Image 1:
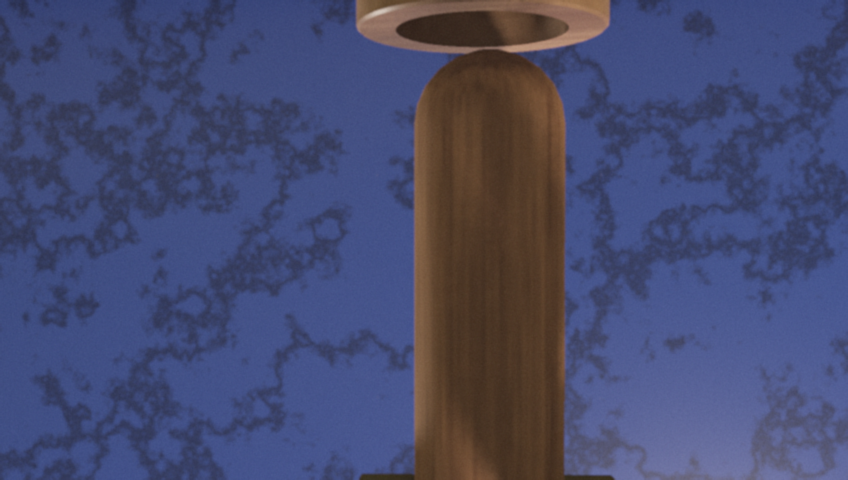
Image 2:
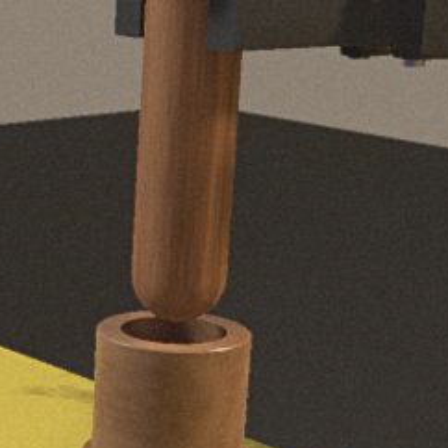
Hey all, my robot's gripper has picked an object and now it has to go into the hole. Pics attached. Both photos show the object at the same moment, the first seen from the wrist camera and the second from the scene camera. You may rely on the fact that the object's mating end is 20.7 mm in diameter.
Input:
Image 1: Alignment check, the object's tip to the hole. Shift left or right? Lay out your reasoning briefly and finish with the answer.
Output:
Tip at [489, 51], hole at [481, 30]
Gap along the axis ≈ 2.8 mm
Pushed straight in, it lands at [489, 31]
Its miss has a component of 7.8 px right
Scale that way ≈ 7.33 px/mm
Offset = 7.8 / 7.33 = 1.1 mm
Final answer: left
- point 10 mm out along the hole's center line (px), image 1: [481, 104]
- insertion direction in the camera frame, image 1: [0.00, -1.00, -0.02]
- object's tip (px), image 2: [176, 319]
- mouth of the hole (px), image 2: [173, 330]
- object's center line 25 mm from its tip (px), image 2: [183, 207]
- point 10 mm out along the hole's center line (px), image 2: [176, 286]
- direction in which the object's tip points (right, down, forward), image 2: [-0.01, 0.94, 0.33]
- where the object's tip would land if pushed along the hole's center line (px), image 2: [175, 331]
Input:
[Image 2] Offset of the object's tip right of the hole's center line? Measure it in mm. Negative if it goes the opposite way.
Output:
0.4
